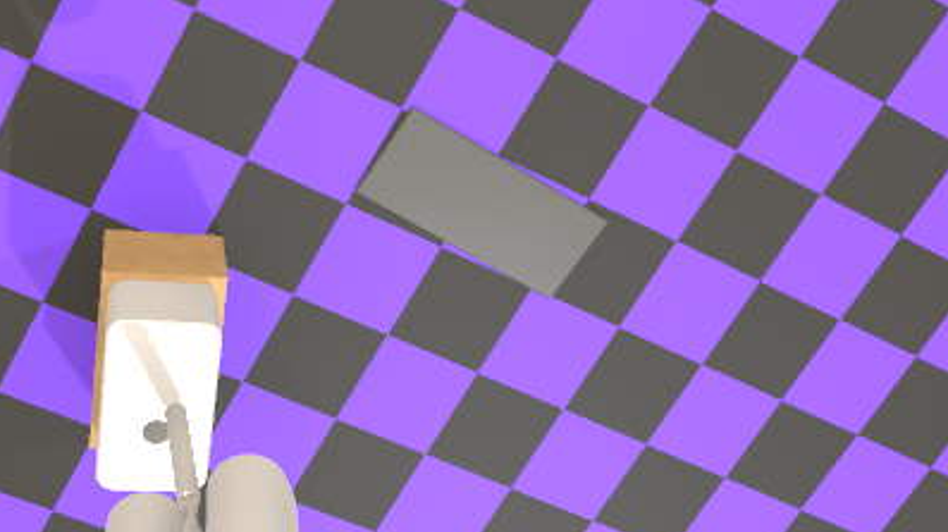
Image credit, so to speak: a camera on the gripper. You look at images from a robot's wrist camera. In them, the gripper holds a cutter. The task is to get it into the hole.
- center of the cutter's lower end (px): (175, 410)
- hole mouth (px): (156, 432)
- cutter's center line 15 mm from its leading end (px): (183, 466)
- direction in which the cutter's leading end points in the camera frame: [-0.18, -0.38, 0.91]
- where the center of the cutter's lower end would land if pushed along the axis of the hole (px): (175, 406)

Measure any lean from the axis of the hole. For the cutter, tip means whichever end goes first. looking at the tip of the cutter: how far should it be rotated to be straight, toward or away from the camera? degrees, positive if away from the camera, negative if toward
+2°

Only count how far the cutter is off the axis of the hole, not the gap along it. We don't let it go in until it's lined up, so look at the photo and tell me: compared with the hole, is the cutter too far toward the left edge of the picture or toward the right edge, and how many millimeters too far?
Toward the right edge, 3.3 mm

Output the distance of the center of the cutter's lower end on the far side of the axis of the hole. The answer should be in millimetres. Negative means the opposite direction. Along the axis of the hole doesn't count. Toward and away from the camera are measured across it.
-4.9

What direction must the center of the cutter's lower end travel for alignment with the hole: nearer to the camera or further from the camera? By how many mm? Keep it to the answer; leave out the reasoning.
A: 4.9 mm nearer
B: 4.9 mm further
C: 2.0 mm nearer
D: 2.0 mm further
B

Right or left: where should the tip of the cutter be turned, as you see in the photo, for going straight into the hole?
right

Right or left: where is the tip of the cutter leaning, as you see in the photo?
left
